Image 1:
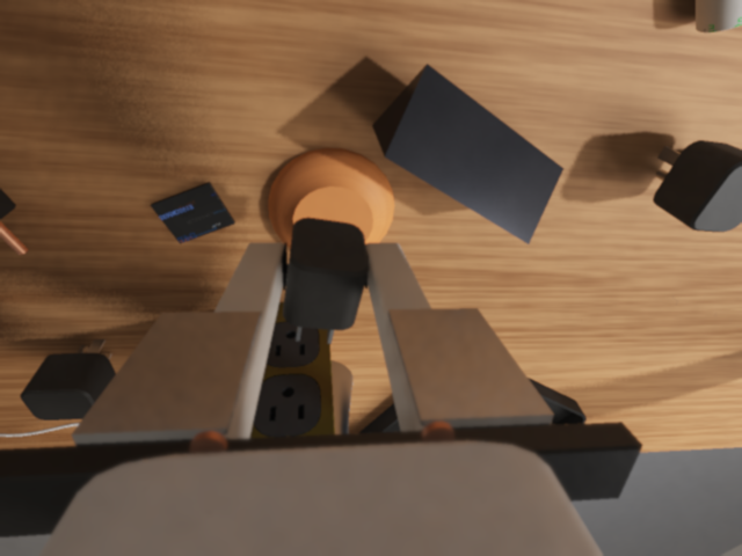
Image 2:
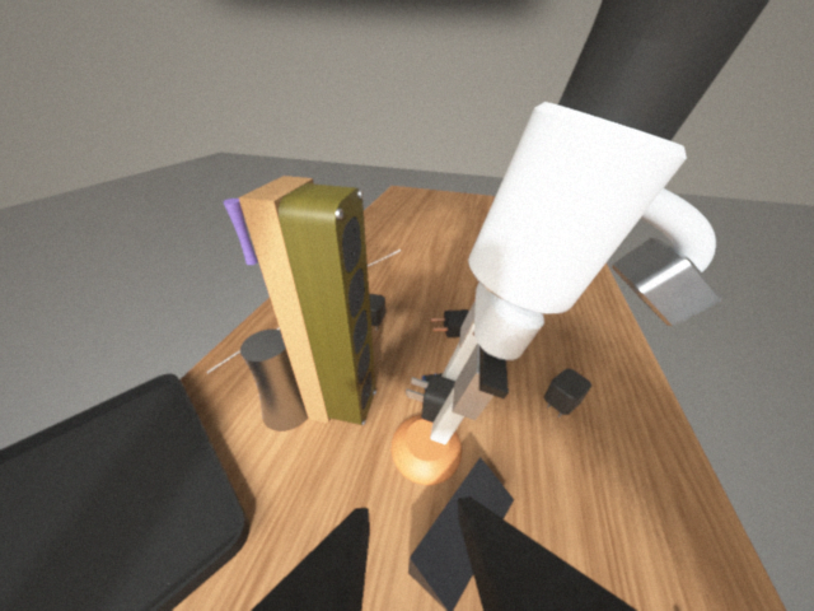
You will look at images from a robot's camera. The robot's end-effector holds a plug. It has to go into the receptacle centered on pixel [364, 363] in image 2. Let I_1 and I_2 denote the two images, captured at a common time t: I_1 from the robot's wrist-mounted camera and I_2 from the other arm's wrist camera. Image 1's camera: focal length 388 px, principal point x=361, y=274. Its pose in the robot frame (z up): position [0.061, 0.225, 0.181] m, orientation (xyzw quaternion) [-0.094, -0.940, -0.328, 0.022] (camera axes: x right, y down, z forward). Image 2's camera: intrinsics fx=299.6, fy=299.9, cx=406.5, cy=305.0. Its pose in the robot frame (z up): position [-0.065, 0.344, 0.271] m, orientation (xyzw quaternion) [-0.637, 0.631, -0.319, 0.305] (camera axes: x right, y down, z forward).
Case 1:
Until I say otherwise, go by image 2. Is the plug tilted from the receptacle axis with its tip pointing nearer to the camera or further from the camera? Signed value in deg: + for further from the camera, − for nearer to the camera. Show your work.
If it were straight, the plug would be seen about 84° from end-on
It's seen about 79° from end-on
Its tail end leans 84 - 79 = 5° nearer to the camera, so its tip points further from the camera
So: +5
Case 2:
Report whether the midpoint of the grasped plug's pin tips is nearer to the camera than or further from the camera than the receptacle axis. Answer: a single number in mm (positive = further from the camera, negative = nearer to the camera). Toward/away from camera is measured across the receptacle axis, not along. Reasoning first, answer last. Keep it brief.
Image 2: tip at x=408, y=390, receptacle at x=364, y=363
Image 1: tip at x=314, y=328, receptacle at x=287, y=402
Let g be the gap along the axis, d the offset away from image 2's camera, and s the offset downward in image 2
s ≈ 14.3 mm
In image 2 it looks 39.9 mm out along the axis: 0.97 g + 0.26 d - 0.01 s = 39.9
In image 1 it looks 27.6 mm out along the axis: 0.57 g + 0.71 d + 0.41 s = 27.6
Solving: g = 42.1 mm, d = -3.2 mm
So: -3.2
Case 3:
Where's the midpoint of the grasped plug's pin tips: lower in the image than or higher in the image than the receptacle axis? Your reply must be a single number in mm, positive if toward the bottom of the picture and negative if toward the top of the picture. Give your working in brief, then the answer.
Tip at x=408, y=390, receptacle at x=364, y=363
Gap along the axis ≈ 42.3 mm
Pushed straight in, it lands at x=359, y=380
Its miss has a component of 17.2 px toward the bottom of the picture
Scale that way ≈ 1.2 px/mm
Offset = 17.2 / 1.2 = 14.3 mm
So: +14.3
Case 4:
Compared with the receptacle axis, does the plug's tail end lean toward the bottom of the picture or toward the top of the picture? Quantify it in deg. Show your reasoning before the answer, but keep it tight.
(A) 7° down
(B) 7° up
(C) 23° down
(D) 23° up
Tip at x=408, y=390
30 mm back along its center line: x=443, y=401
If it were straight, that would be at x=444, y=397
The difference has a component of 4.8 px toward the bottom of the picture
At about 1.3 px/mm, that's 4.8 / 1.3 = 3.7 mm
Its tail end leans asin(3.7 / 30) = 7° that way, so its tip points toward the top of the picture
So: A
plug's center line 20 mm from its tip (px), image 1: x=320, y=291
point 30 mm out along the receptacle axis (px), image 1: x=282, y=360
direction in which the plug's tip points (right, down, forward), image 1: [-0.20, 0.78, 0.59]
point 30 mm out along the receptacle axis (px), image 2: x=397, y=370
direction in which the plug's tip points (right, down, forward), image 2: [-0.93, -0.24, 0.27]
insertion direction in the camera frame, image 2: [-0.98, -0.15, 0.16]
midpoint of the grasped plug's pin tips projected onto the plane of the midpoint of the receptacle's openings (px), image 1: x=316, y=390
